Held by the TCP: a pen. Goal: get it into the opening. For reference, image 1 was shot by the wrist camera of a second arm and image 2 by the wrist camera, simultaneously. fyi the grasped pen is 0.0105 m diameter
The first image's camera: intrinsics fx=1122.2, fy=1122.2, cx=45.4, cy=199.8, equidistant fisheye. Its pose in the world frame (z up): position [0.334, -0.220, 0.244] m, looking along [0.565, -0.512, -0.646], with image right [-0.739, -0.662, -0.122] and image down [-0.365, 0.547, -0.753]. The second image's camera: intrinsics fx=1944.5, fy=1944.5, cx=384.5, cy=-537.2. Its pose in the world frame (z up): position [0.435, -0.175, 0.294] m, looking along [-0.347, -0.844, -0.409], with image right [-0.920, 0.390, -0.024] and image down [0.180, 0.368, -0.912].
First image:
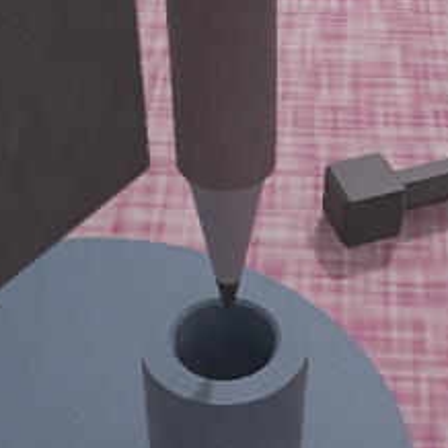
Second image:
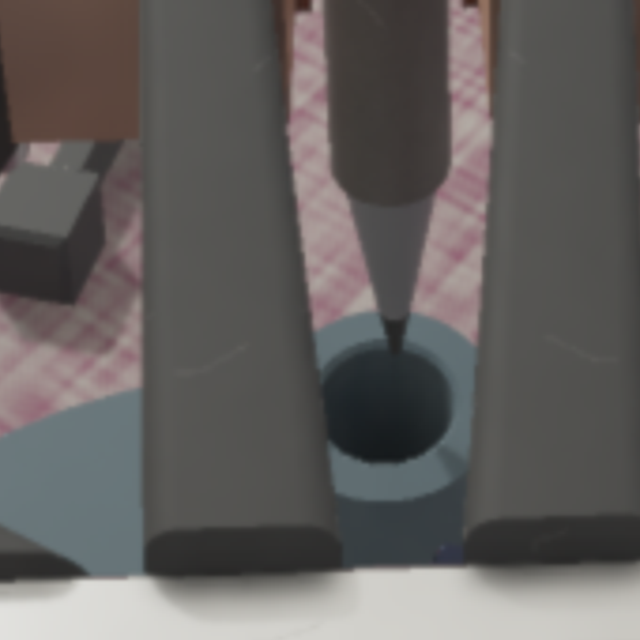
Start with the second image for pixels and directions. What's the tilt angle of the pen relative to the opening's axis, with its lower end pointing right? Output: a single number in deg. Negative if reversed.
0
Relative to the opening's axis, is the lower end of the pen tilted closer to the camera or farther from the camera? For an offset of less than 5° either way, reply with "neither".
neither
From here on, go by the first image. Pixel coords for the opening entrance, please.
(224, 337)
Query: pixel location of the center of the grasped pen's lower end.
(228, 308)
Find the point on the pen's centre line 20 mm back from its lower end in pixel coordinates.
(226, 177)
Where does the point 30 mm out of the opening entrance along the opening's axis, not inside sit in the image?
(220, 144)
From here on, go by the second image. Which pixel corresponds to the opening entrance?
(385, 400)
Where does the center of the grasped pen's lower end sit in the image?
(395, 351)
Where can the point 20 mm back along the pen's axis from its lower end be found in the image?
(391, 183)
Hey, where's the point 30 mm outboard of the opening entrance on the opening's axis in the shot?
(377, 150)
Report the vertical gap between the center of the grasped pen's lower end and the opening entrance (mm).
6.3
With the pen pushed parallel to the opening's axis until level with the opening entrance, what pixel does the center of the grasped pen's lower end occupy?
(397, 400)
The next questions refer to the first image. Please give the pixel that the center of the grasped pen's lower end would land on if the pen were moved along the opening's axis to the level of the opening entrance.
(228, 343)
